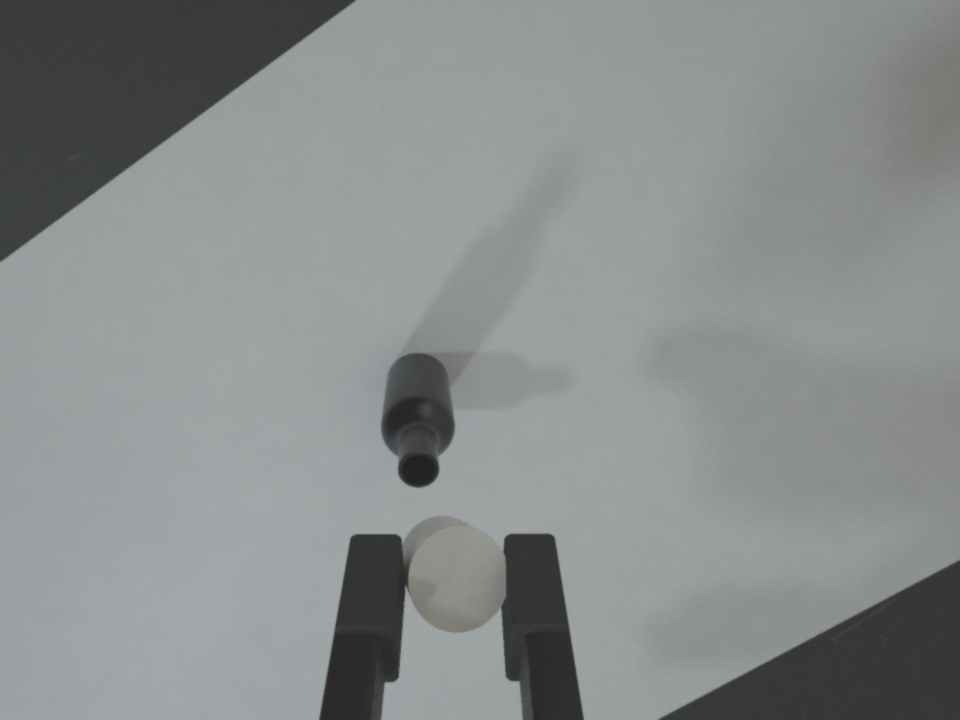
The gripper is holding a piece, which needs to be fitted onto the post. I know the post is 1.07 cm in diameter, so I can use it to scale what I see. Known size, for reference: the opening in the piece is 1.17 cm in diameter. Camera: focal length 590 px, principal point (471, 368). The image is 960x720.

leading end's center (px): (441, 558)
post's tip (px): (418, 470)
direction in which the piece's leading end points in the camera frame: [-0.19, 0.16, 0.97]
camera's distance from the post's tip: 15.5 cm
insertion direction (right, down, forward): [-0.09, -0.34, 0.94]
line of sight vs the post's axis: 29.8 deg
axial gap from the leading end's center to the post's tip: 4.03 cm
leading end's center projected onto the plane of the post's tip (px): (434, 457)

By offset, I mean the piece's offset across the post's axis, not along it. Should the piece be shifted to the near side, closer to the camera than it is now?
No

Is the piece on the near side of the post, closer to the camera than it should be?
Yes

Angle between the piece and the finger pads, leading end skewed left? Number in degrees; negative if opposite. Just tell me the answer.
+8.9

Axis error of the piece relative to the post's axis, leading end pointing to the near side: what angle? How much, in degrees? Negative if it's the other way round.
-29.2

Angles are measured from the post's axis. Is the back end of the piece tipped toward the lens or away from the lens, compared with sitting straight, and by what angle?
Toward the lens, 29.2°
